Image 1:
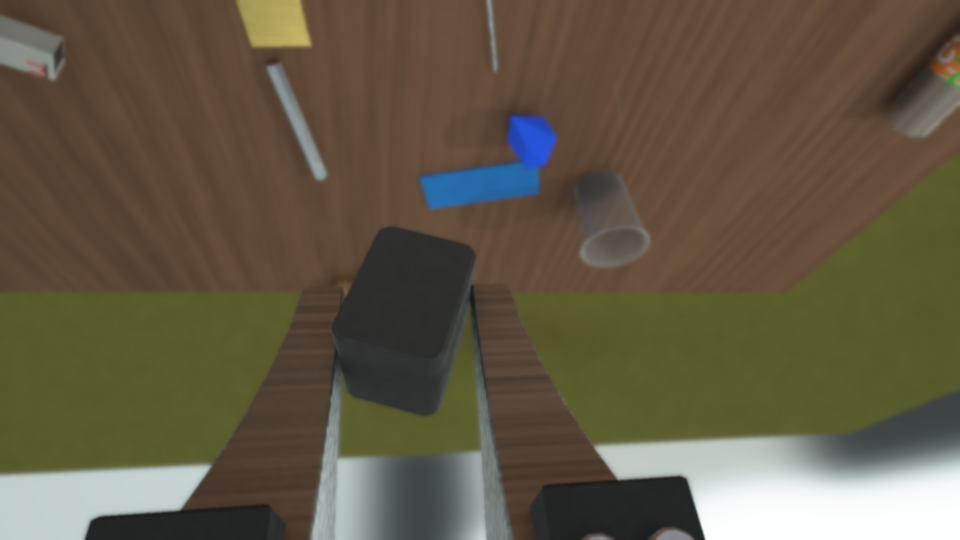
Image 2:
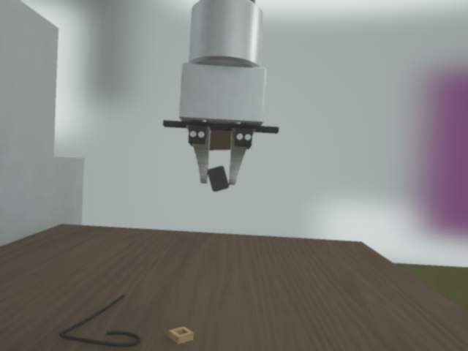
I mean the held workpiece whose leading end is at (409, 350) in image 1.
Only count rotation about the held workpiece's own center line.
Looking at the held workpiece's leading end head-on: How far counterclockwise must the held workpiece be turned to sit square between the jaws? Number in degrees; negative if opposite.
-19

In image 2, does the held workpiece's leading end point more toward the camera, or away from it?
toward
